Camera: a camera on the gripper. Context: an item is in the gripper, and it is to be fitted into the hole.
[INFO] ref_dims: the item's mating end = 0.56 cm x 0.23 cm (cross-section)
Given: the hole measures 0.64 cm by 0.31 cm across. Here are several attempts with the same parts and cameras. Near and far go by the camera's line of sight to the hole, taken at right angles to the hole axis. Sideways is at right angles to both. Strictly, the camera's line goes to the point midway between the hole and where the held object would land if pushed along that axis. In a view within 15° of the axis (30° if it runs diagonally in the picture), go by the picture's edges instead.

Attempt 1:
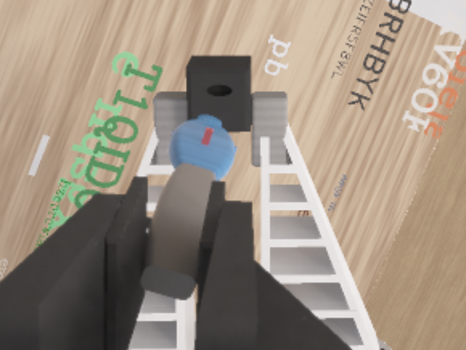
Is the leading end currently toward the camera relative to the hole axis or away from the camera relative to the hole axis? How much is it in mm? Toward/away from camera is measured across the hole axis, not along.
away, 2.0 mm
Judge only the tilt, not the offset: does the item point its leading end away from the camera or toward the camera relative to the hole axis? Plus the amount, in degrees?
toward, 1°
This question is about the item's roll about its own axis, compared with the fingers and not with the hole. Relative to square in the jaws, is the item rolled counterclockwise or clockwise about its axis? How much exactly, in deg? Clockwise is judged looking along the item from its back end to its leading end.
clockwise, 15°

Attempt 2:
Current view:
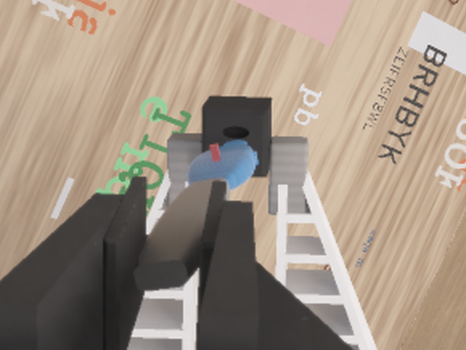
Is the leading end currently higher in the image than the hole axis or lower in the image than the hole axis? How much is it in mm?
lower, 1.1 mm
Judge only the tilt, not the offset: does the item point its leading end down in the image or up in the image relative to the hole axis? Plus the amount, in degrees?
down, 1°
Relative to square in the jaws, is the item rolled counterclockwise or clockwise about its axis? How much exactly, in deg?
counterclockwise, 14°

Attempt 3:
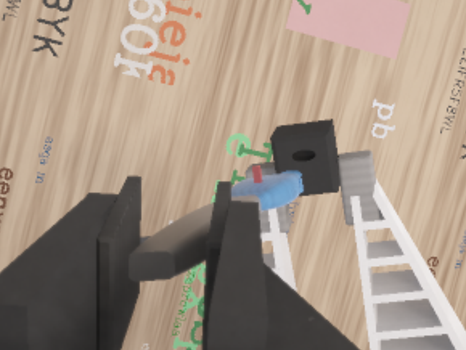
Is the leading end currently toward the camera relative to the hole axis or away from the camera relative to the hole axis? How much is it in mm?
toward, 1.8 mm
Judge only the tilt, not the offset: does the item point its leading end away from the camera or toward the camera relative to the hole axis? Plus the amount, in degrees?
away, 3°
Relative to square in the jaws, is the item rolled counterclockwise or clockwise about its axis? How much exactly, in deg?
counterclockwise, 12°

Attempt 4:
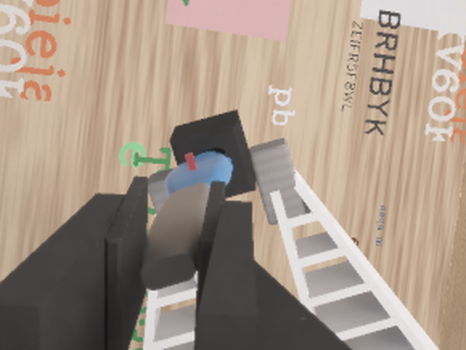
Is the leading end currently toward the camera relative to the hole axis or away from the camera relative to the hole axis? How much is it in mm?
away, 0.6 mm
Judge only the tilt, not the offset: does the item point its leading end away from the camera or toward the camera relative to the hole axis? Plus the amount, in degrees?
away, 3°
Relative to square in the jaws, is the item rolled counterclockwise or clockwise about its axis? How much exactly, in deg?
counterclockwise, 21°

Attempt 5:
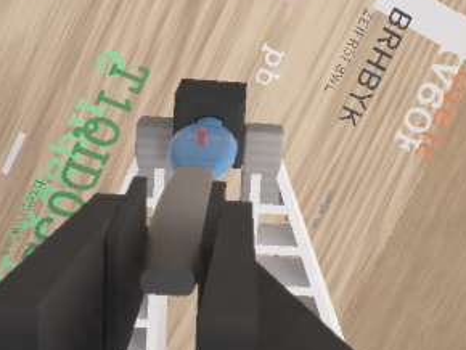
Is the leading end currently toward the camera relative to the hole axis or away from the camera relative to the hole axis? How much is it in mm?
0.0 mm
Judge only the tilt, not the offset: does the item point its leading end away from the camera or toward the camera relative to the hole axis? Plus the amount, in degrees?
0°
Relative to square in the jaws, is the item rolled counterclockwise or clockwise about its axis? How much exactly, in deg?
0°

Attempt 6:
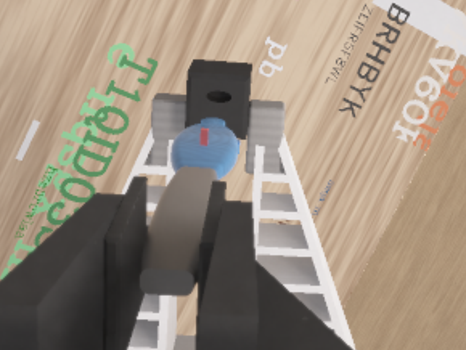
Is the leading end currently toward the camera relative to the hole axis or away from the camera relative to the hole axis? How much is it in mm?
away, 0.2 mm
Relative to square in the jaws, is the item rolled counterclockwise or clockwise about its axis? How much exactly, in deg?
0°

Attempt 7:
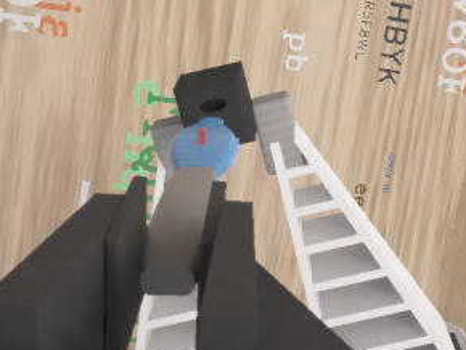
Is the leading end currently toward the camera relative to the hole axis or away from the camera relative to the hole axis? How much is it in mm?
away, 1.5 mm
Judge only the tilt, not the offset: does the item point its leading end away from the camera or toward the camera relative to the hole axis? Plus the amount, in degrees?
0°
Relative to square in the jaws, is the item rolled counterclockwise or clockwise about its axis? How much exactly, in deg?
counterclockwise, 3°

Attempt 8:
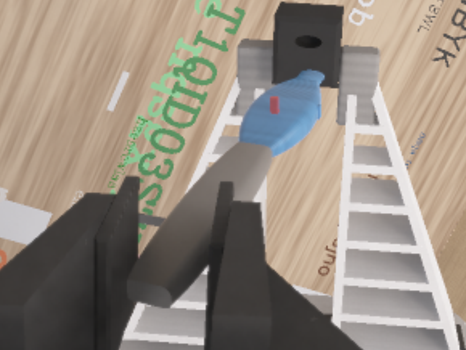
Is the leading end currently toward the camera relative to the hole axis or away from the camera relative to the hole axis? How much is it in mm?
away, 2.9 mm
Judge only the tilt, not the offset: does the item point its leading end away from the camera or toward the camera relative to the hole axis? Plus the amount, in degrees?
toward, 11°
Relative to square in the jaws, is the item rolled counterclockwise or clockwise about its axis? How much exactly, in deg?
counterclockwise, 7°
